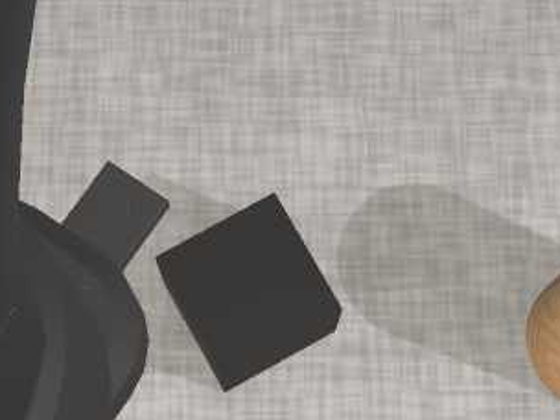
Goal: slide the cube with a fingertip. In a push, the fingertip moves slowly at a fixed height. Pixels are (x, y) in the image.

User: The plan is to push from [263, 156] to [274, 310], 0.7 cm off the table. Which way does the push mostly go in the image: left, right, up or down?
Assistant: down

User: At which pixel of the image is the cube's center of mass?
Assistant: [248, 295]

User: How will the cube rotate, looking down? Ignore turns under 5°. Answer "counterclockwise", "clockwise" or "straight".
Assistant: clockwise
